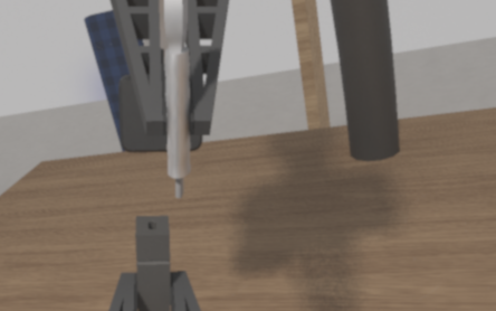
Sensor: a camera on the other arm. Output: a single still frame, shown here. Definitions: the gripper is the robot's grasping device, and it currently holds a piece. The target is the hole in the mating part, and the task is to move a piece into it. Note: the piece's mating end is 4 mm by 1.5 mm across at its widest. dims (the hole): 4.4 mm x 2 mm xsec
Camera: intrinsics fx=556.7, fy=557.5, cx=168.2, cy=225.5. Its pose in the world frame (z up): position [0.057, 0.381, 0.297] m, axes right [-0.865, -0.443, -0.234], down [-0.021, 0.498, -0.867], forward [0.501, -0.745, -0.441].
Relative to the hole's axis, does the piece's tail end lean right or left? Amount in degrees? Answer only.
Left, 1 degree
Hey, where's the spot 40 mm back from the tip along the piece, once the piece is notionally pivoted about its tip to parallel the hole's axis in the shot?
(179, 8)
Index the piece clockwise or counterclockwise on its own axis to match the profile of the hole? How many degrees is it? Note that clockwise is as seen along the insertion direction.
Can't tell exactly from this view: somewhere between 11 degrees clockwise and 20 degrees counterclockwise. I'd look again from closer, or from another side.
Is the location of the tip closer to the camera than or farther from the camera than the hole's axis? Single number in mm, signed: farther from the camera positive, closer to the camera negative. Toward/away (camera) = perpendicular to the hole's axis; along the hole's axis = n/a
-7.1
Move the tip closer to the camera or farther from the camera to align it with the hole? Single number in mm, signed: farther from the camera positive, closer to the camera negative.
7.1
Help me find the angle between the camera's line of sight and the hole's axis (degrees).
63 degrees
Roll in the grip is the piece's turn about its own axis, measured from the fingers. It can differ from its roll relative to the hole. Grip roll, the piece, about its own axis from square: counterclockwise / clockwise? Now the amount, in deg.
Can't tell exactly from this view: somewhere between 21 degrees clockwise and 10 degrees counterclockwise. A closer look or another angle would help.
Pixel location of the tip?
(179, 194)
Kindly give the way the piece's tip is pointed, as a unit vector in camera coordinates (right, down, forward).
[0.03, 0.87, 0.49]
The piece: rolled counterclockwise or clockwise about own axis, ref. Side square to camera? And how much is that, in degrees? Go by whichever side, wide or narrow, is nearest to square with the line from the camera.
Unclear from this view: probably between 23 degrees clockwise and 8 degrees counterclockwise. I'd look again from closer, or from another side.
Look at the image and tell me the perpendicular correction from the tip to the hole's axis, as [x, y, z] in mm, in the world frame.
[9.0, -3.3, 1.5]
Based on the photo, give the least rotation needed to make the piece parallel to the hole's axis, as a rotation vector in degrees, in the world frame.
[3, 0, 1]
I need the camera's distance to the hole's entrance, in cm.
13.9 cm
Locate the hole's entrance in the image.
(152, 225)
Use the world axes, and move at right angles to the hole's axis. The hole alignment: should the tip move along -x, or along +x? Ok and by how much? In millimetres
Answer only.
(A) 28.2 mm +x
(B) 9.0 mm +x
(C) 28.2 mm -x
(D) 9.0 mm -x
B
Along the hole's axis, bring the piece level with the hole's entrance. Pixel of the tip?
(179, 238)
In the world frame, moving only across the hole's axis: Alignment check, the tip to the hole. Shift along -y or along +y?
-y
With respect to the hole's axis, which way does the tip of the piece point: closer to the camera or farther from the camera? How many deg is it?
Farther, 3 degrees
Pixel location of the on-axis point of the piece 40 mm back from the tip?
(176, 9)
